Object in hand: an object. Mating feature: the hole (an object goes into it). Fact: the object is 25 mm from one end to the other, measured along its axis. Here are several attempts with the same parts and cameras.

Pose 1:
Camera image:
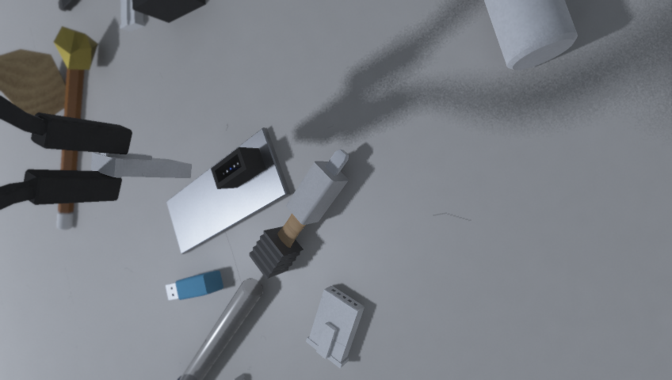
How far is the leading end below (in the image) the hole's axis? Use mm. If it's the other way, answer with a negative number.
-0.2
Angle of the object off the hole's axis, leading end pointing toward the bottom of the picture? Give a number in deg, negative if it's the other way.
2.9
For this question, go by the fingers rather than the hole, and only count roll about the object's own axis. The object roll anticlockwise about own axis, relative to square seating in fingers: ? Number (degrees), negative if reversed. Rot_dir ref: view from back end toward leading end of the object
10.5
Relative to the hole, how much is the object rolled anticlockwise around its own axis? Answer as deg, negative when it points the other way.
-32.5
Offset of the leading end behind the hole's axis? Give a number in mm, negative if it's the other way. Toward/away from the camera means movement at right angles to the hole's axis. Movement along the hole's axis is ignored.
-0.1
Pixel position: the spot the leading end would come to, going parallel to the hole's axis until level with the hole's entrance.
(227, 168)
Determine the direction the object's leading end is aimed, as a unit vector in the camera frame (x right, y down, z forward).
[0.58, 0.00, 0.82]

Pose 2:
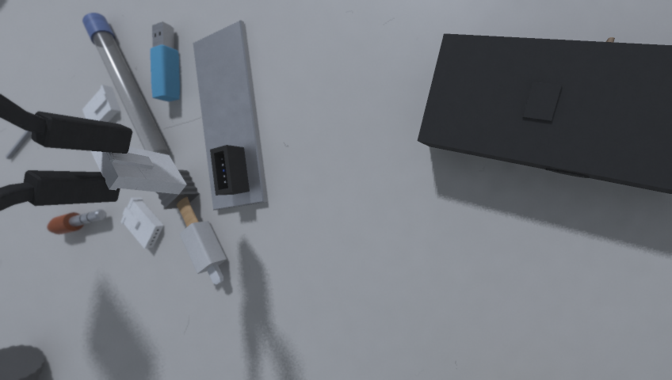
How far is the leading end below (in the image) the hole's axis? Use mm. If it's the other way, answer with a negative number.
2.3
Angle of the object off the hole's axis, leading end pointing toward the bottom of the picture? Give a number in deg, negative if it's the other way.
6.7
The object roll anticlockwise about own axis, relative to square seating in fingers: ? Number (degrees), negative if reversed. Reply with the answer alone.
-25.6
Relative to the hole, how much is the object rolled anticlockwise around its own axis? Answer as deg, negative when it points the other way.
35.9
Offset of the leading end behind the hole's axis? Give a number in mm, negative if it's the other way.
-0.6
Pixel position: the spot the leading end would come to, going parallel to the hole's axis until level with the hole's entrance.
(221, 175)
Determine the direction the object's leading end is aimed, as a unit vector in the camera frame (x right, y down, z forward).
[0.45, 0.10, 0.89]

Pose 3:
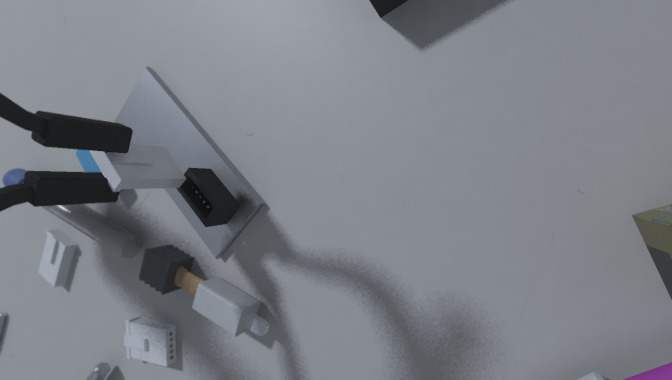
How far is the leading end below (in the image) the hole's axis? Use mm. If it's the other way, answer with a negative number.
-10.7
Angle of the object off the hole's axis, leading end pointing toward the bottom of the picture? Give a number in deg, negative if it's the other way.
-0.3
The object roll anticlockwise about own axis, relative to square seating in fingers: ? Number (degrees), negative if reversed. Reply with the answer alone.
-30.0
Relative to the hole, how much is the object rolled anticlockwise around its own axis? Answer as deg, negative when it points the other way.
-5.5
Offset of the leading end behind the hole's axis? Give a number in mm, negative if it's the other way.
11.5
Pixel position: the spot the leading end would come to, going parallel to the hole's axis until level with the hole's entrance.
(173, 167)
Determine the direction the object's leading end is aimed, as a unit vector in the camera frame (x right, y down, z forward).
[0.40, -0.02, 0.92]

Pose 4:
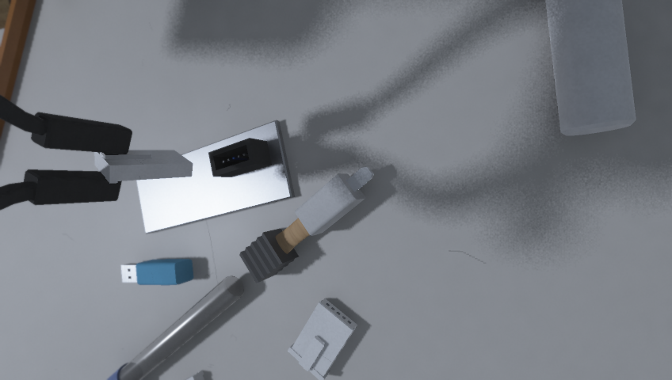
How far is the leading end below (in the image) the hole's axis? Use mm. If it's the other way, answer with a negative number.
3.1
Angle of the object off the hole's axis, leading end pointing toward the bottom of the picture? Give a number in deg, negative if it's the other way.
-5.6
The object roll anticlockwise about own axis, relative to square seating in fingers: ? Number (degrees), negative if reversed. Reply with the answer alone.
-1.6
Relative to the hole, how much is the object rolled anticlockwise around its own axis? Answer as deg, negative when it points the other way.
-32.7
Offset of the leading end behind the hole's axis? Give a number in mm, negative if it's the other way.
10.9
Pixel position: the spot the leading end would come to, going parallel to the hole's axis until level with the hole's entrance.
(207, 164)
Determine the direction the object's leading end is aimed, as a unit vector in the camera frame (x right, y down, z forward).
[0.68, -0.09, 0.72]

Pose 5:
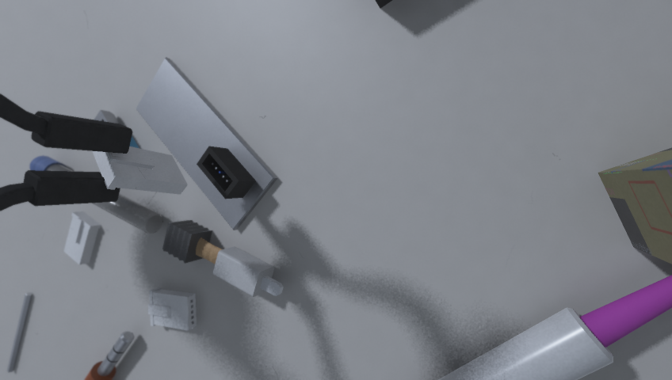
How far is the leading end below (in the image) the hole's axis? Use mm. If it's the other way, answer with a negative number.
1.3
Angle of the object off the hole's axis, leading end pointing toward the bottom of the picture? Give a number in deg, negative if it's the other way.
7.1
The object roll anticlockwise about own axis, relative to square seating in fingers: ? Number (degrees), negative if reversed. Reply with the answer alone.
-25.6
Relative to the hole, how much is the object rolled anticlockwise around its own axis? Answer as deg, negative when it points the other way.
-2.1
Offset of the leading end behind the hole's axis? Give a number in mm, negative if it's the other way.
5.6
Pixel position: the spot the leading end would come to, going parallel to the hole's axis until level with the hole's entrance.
(206, 175)
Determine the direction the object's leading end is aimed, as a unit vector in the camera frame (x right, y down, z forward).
[0.51, 0.11, 0.86]

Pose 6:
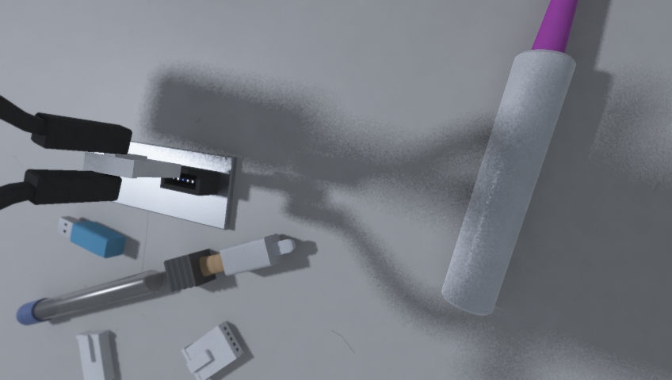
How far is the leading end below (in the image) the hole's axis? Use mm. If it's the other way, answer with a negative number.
-4.5
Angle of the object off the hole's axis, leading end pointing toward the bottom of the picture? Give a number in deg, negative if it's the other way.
0.2
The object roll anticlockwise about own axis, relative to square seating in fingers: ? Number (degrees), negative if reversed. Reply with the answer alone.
9.7
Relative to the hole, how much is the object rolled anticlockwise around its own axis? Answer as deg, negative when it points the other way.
-0.4
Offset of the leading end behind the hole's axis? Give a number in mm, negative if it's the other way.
-0.8
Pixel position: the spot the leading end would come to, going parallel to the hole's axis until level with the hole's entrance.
(181, 168)
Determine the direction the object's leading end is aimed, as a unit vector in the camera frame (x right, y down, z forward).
[0.16, -0.03, 0.99]
